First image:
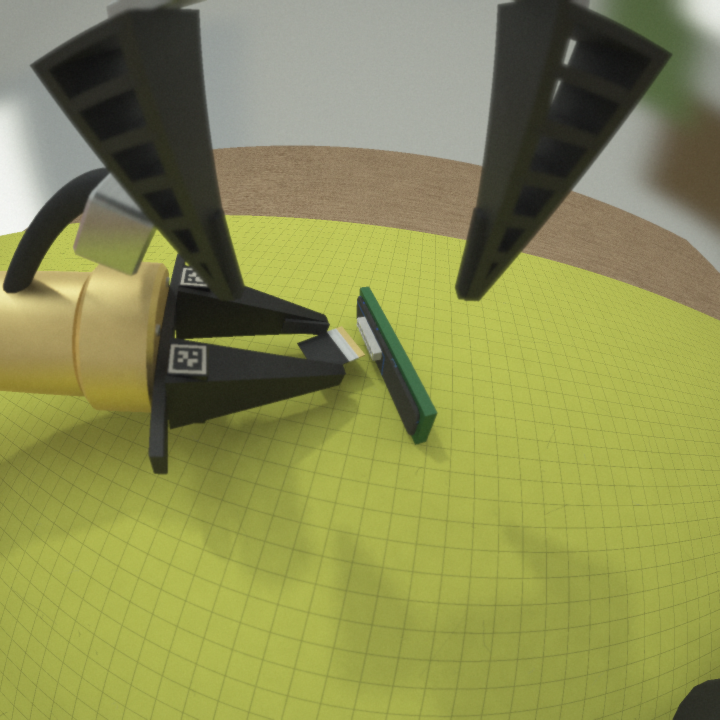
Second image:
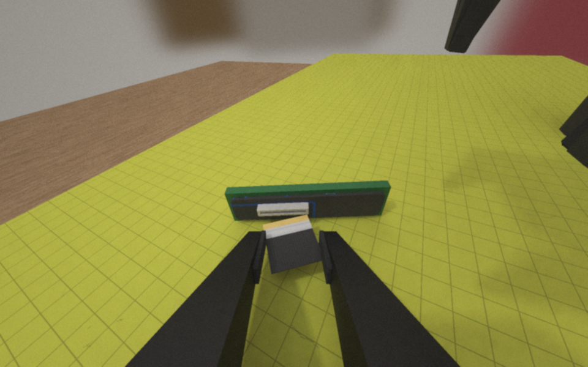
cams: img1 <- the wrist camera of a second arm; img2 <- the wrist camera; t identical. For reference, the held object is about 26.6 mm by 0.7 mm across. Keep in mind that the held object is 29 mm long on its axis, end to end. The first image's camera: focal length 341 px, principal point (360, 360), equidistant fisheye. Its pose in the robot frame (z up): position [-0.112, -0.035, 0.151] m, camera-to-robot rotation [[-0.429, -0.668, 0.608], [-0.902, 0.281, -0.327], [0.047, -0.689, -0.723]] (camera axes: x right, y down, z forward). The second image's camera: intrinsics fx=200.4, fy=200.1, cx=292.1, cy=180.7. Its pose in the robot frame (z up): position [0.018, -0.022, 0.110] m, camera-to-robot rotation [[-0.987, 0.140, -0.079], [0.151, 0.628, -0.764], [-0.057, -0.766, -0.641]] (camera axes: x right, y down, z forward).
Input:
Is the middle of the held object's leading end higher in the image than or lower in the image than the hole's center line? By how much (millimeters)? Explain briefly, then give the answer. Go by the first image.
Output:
Leading end at (352, 340), hole at (364, 338)
Gap along the axis ≈ 7.5 mm
Pushed straight in, it lands at (365, 338)
Its miss has a component of 0.2 px up in the image
Scale that way ≈ 1.72 px/mm
Offset = 0.2 / 1.72 = 0.1 mm
Answer: Higher, 0.1 mm
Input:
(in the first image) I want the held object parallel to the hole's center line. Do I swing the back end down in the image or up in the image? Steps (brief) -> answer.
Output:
Leading end at (352, 340)
20 mm back along its center line: (321, 352)
If it were straight, that would be at (318, 346)
The difference has a component of 6.6 px down in the image
At about 1.8 px/mm, that's 6.6 / 1.8 = 3.7 mm
Its back end leans asin(3.7 / 20) = 11° that way, so its leading end points up in the image
Answer: Up
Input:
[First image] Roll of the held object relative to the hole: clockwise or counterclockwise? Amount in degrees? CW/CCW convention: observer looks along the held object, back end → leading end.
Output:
Clockwise, 1°
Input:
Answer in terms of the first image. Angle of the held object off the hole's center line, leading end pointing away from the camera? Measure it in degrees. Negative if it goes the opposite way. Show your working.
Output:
If it were straight, the held object would be seen about 77° from end-on
It's seen about 68° from end-on
Its back end leans 77 - 68 = 9° closer to the camera, so its leading end points farther from the camera
Answer: 9
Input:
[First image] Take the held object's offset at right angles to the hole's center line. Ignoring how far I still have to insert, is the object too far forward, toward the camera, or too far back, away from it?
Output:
It's too far forward.
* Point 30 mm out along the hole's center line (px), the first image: (313, 347)
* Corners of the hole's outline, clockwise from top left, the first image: (357, 322), (371, 353), (371, 356), (357, 324)
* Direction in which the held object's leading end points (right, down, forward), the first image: [0.86, -0.36, 0.37]
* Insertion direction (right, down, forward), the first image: [0.96, -0.18, 0.23]
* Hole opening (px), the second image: (283, 212)
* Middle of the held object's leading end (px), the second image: (285, 219)
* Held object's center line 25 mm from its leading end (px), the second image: (296, 258)
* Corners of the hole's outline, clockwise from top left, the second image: (260, 212), (305, 210), (305, 212), (261, 214)
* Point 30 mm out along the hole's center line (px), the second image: (280, 257)
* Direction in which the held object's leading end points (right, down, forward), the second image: [-0.24, -0.63, 0.74]
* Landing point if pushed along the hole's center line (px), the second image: (285, 210)
